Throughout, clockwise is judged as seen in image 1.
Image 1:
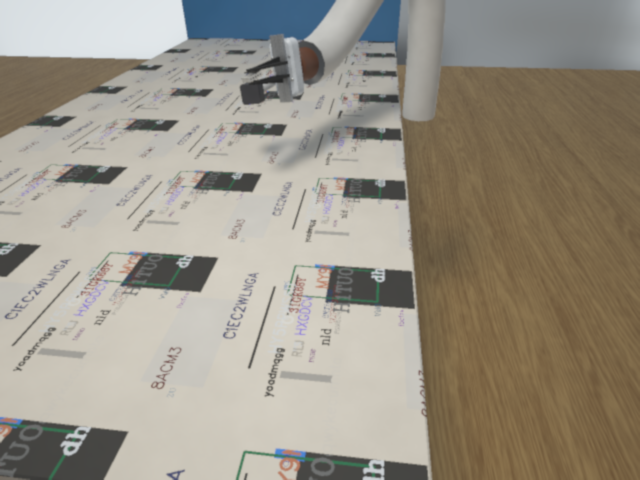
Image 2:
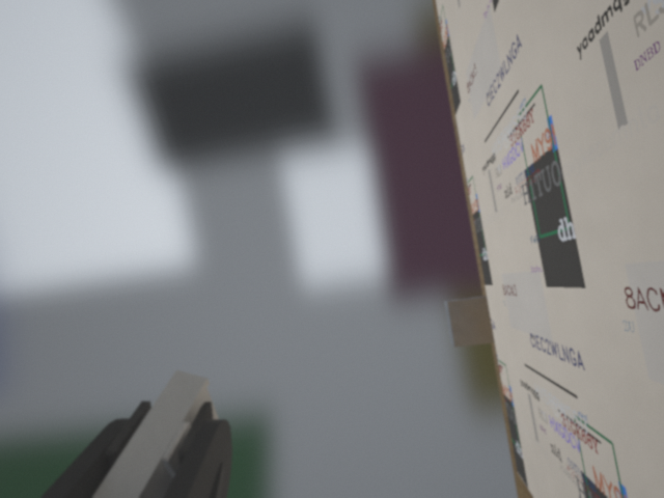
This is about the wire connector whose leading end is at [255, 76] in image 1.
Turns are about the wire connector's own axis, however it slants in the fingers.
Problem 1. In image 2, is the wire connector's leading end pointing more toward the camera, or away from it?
away

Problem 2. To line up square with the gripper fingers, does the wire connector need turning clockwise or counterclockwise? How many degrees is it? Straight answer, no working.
15° clockwise
